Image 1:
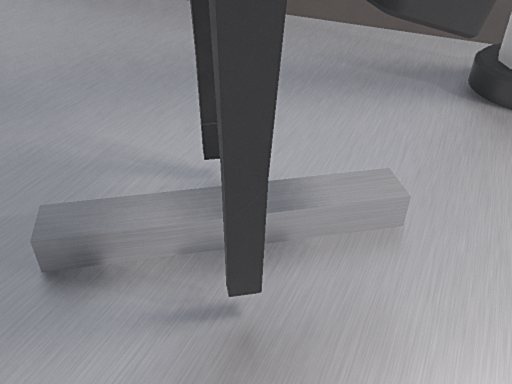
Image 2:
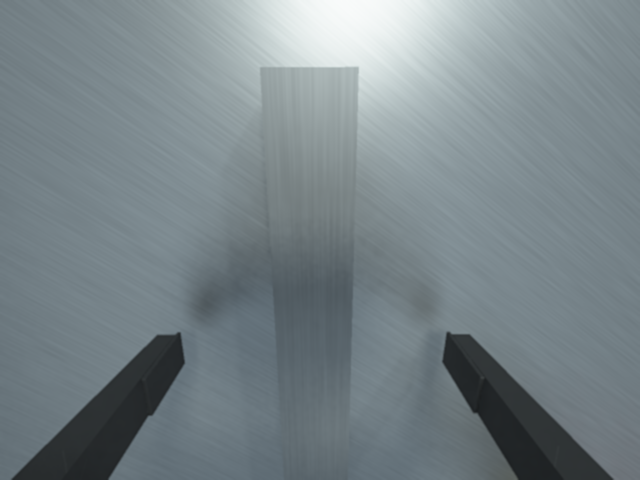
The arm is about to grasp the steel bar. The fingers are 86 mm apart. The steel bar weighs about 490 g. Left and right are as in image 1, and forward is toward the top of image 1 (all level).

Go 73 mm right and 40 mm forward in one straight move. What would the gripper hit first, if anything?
Nothing
